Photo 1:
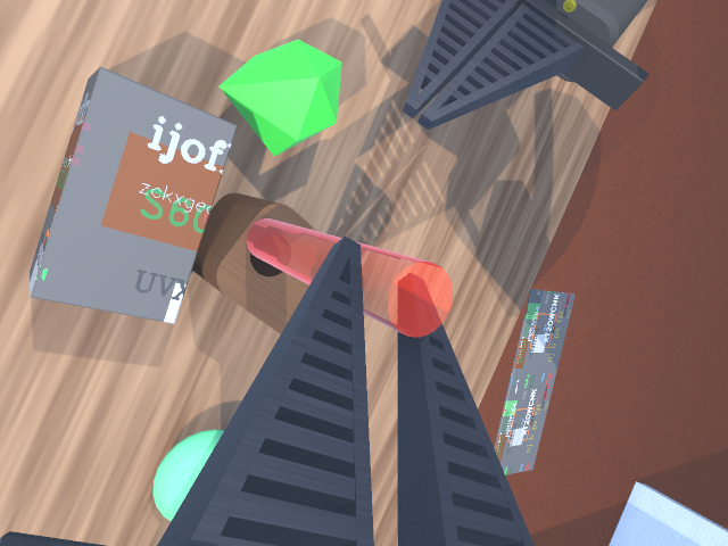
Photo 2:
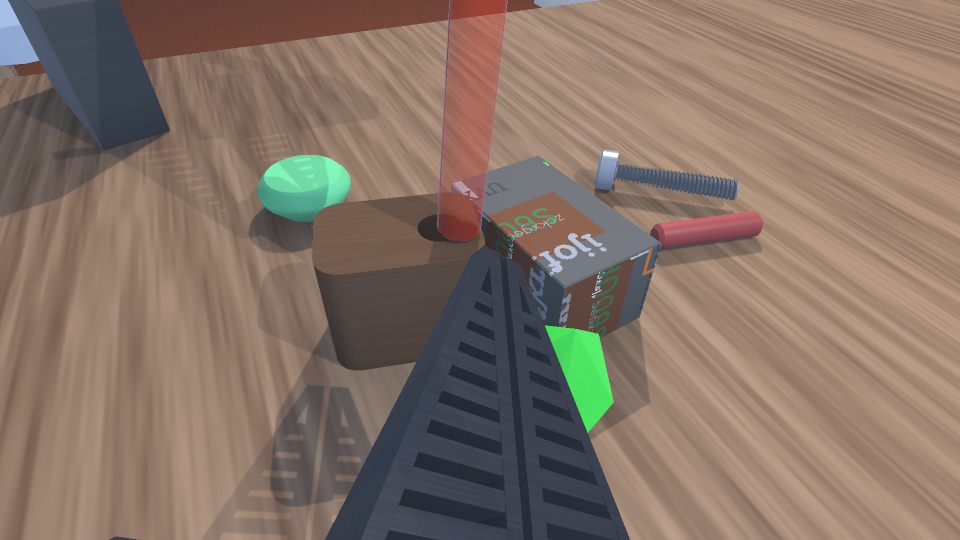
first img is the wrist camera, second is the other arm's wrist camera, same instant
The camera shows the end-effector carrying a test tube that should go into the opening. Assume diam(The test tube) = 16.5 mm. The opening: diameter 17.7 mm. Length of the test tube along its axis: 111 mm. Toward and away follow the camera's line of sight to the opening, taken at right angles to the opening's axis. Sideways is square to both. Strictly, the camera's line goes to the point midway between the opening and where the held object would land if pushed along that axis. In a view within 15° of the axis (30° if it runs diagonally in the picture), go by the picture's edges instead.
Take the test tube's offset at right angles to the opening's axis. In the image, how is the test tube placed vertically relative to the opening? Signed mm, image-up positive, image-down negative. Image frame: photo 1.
+5.2 mm
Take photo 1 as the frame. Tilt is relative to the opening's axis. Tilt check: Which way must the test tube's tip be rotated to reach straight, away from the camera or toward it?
The tip must be rotated 5° toward the camera.
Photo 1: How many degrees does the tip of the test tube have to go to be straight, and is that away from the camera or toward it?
5°, toward the camera
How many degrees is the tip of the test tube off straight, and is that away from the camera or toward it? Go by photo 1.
5°, away from the camera
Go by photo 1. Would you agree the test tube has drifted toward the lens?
Yes
